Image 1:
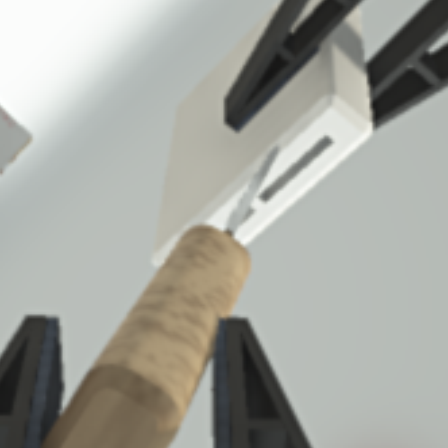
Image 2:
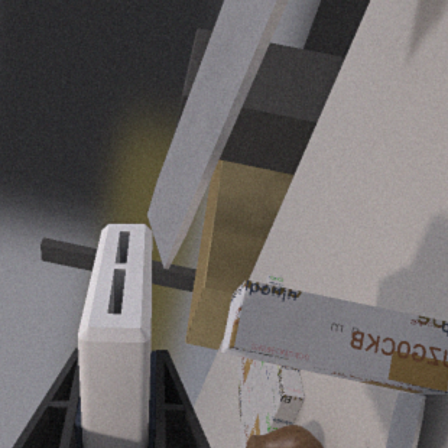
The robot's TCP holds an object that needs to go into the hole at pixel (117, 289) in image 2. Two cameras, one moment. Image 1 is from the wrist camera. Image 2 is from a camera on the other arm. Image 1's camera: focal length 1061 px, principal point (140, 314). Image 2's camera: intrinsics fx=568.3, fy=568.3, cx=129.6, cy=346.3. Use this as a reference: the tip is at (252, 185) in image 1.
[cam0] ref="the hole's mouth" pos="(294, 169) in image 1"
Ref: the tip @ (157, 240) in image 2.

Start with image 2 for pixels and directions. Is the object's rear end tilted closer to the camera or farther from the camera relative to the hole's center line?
closer
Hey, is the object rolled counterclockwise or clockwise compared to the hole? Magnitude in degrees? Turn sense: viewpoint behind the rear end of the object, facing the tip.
counterclockwise, 12°
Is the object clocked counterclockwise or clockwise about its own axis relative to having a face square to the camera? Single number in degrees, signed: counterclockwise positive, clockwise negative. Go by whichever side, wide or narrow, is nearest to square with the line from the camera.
22
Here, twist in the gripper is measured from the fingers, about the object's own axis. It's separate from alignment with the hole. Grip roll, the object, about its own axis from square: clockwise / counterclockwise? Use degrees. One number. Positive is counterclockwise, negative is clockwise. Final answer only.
-30
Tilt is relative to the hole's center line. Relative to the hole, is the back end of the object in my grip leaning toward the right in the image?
Yes
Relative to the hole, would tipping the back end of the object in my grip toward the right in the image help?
No
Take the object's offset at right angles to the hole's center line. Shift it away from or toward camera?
Toward
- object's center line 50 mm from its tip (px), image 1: (210, 259)
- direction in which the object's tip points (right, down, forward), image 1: [0.24, -0.36, 0.90]
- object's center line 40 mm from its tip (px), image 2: (238, 36)
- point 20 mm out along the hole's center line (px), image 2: (117, 195)
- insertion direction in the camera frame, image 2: [-0.01, 0.85, 0.52]
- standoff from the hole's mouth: 9.4 mm
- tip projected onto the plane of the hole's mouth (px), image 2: (155, 281)
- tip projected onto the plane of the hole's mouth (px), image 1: (254, 161)
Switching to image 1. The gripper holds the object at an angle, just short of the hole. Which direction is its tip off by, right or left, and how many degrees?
Right, 7 degrees
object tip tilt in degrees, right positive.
7
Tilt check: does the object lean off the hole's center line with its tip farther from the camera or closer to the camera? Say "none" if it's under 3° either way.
farther
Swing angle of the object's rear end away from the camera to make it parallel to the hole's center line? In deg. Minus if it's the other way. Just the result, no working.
19
